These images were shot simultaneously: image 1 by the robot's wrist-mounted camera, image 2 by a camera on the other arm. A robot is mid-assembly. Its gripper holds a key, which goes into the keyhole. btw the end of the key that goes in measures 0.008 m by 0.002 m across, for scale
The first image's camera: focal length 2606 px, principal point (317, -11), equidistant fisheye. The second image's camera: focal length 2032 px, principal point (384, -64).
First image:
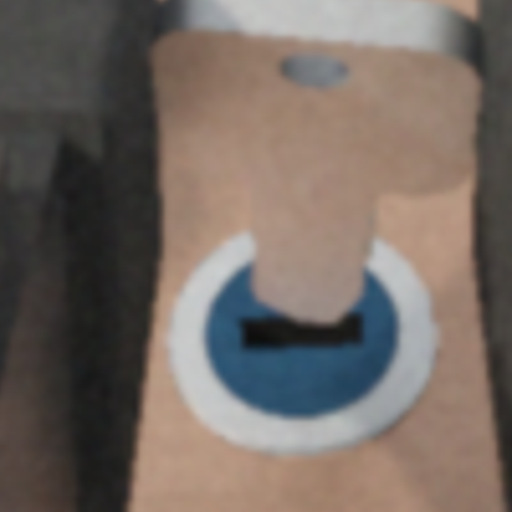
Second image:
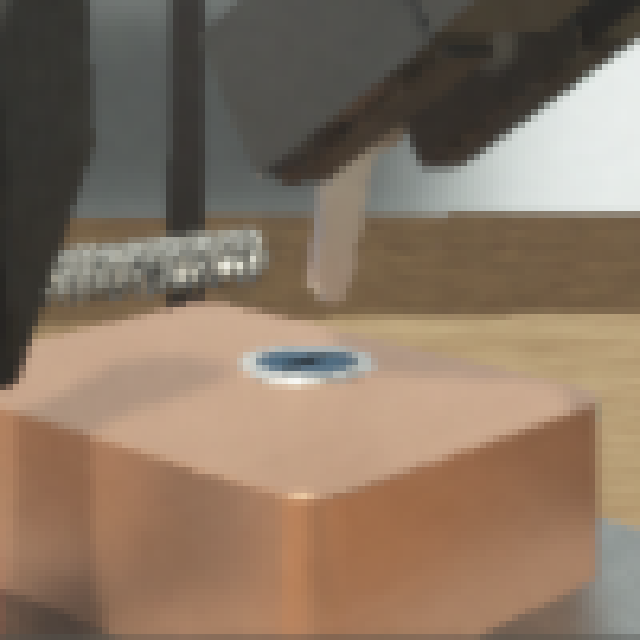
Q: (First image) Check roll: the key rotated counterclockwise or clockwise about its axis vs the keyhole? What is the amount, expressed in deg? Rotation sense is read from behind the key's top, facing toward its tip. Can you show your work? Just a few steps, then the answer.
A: Across its tip, its midline runs from (299, 306) to (334, 309)
Matched to the keyhole, that would run from (299, 308) to (334, 307)
So it's rolled about 8° clockwise
=> clockwise, 8°

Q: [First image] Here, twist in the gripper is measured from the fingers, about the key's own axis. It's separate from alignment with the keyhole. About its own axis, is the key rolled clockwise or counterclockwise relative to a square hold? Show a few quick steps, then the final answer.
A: Across its tip, its midline runs from (299, 306) to (334, 309)
Square in the fingers, that would run from (299, 307) to (334, 307)
So it's rolled about 6° clockwise
=> clockwise

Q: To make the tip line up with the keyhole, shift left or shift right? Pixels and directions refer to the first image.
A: left

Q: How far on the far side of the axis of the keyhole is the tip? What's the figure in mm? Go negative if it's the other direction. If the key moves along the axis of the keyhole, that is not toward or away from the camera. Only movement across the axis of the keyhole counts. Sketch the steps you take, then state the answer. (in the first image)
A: The first image: tip at (316, 307), keyhole at (301, 331)
The second image: tip at (331, 300), keyhole at (307, 361)
Let g be the gap along the axis, d the offset away from the first image's camera, and s the offset to the right in the first image
s ≈ 1.2 mm
In the first image it looks 1.5 mm out along the axis: 0.48 g + 0.88 d - 0.01 s = 1.5
In the second image it looks 8.3 mm out along the axis: 0.97 g + 0.16 d + 0.2 s = 8.3
Solving: g = 8.8 mm, d = -3.1 mm
=> -3.1

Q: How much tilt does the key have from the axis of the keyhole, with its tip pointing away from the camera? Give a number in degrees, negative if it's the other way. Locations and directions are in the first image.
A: +6

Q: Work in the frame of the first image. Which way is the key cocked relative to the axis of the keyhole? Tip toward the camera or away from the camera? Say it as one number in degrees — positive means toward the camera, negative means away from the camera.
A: -6
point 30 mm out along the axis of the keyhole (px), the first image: (272, 95)
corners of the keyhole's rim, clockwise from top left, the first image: (239, 317), (363, 311), (364, 346), (239, 351)
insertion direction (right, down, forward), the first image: [0.05, 0.59, 0.81]
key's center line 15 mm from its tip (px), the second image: (344, 194)
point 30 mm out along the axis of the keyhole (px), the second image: (309, 147)
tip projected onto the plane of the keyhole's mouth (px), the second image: (330, 363)
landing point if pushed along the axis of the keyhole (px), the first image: (323, 369)

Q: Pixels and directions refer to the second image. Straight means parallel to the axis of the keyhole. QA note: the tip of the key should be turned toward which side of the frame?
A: Right

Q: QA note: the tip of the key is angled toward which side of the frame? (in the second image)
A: Left
